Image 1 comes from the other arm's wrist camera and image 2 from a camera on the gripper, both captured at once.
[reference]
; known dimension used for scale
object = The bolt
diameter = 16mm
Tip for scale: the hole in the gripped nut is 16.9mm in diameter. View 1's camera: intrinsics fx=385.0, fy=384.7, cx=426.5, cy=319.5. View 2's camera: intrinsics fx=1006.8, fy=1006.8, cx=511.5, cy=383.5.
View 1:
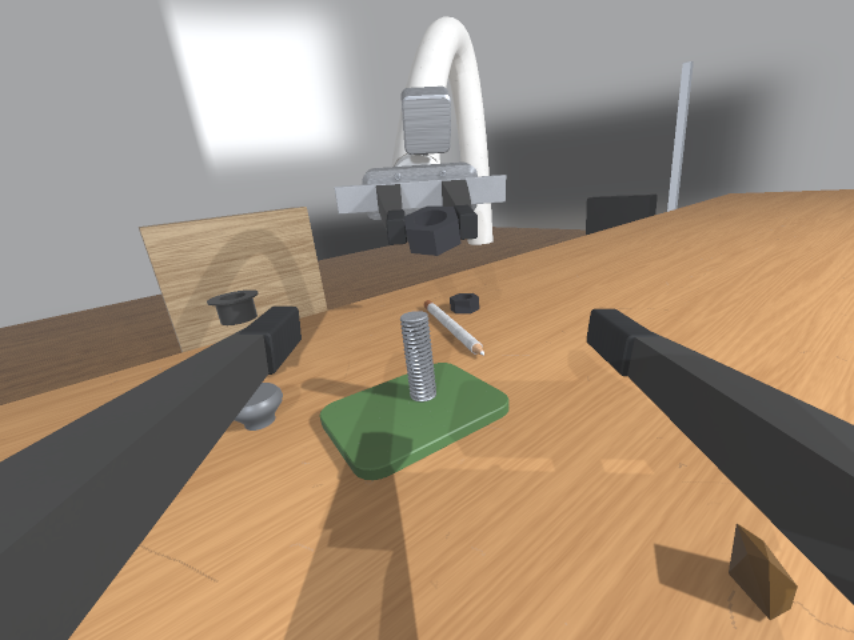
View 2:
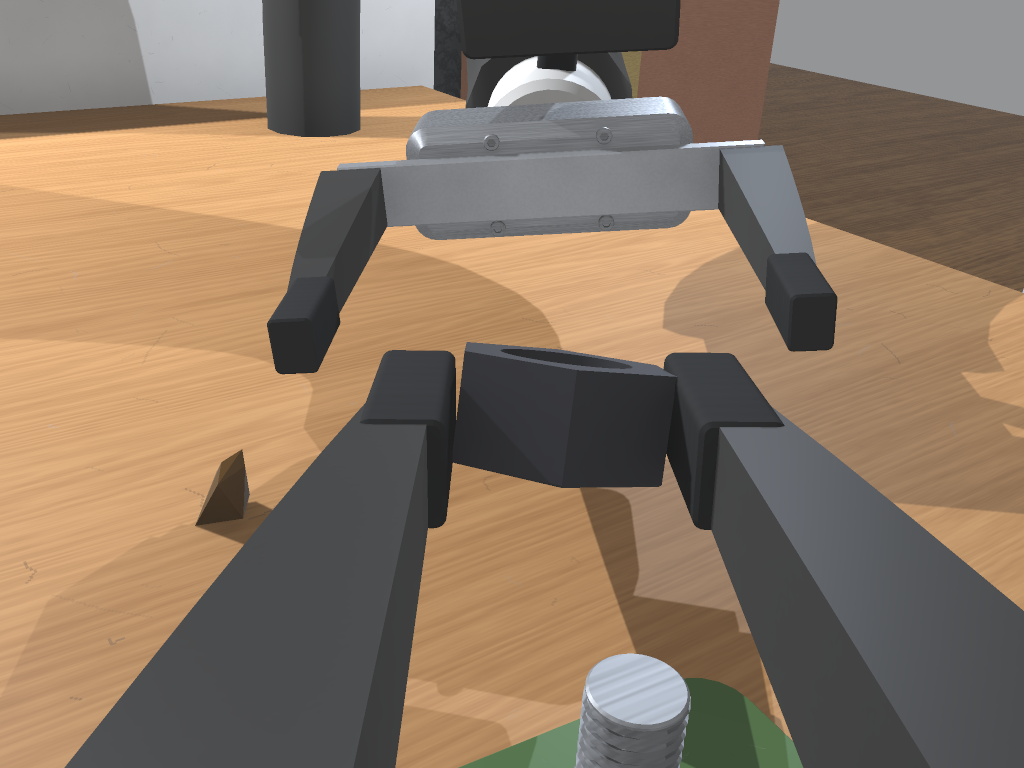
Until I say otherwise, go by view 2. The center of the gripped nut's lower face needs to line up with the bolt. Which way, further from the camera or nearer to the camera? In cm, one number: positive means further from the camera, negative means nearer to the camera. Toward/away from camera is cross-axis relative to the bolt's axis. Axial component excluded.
0.36
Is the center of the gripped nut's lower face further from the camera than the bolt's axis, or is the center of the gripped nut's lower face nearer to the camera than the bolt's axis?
nearer
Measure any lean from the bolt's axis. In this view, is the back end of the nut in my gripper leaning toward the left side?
No
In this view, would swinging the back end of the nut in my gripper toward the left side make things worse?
No
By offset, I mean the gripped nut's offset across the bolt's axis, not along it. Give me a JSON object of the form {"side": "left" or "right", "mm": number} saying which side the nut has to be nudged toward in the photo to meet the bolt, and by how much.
{"side": "right", "mm": 14.8}
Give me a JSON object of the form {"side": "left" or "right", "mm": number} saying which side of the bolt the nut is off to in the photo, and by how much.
{"side": "left", "mm": 14.8}
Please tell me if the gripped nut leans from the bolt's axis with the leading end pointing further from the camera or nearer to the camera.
nearer
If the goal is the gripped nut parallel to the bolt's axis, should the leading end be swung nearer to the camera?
no
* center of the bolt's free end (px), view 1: [413, 315]
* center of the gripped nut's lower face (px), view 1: [434, 241]
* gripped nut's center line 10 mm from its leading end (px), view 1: [431, 224]
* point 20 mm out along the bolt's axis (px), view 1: [409, 280]
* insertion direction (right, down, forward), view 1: [0.10, 0.94, 0.34]
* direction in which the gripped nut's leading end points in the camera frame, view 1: [0.16, 0.75, 0.64]
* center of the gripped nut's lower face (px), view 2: [552, 463]
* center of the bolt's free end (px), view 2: [637, 687]
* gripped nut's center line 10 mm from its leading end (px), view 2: [562, 386]
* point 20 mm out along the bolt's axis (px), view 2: [653, 576]
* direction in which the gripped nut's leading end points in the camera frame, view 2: [-0.12, 0.99, 0.11]
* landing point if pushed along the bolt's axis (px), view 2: [534, 690]
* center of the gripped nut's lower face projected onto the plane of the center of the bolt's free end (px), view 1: [441, 311]
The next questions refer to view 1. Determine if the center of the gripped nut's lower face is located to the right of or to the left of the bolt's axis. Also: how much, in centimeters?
right, 1.51 cm
